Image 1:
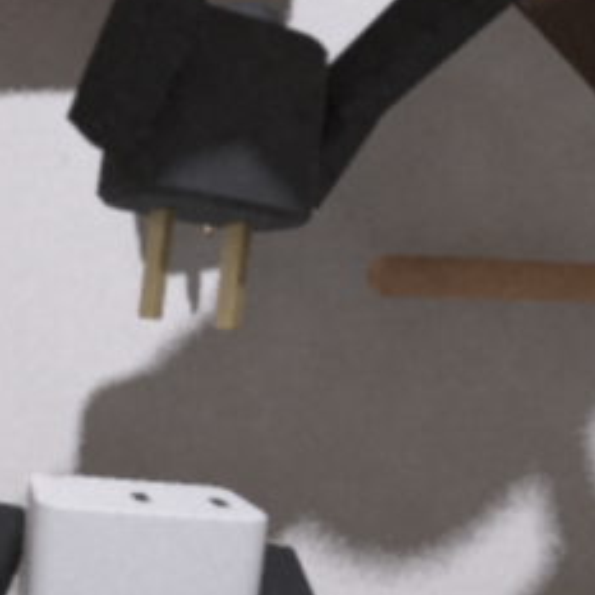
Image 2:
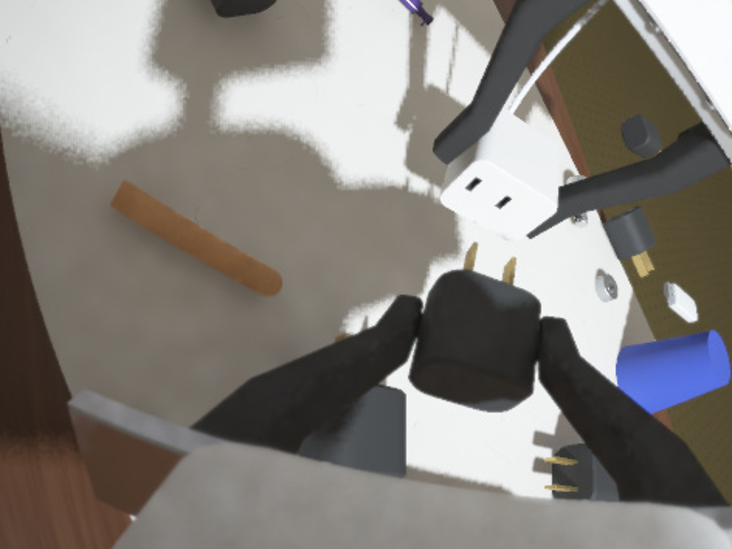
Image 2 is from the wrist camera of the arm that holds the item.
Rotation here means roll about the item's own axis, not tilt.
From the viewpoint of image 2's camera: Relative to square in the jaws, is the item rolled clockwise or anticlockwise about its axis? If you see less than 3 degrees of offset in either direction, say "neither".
Clockwise
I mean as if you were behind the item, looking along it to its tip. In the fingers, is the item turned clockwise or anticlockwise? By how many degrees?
19 degrees clockwise
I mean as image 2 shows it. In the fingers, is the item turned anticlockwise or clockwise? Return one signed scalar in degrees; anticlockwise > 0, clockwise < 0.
-19
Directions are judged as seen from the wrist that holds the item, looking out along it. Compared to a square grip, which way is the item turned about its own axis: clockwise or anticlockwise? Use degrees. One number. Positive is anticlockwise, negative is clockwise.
-19
